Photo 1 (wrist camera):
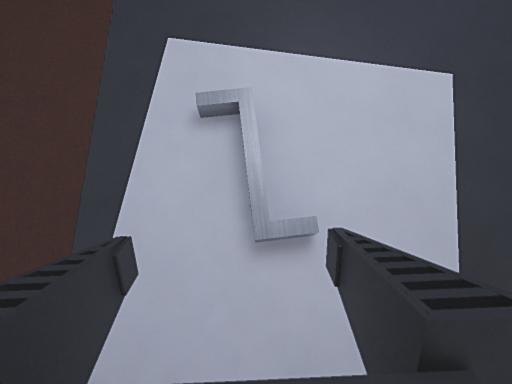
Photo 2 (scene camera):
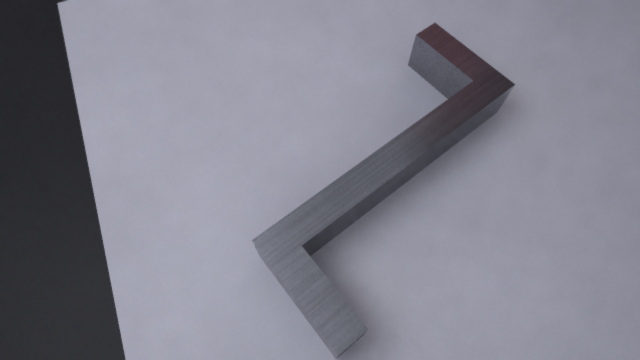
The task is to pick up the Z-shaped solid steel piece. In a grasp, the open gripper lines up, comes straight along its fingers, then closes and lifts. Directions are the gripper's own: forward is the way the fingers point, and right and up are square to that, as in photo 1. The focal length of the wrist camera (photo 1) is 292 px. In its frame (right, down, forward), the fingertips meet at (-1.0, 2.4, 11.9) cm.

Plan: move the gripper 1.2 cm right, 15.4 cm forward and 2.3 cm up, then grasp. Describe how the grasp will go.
The fingers miss it, and close on air.
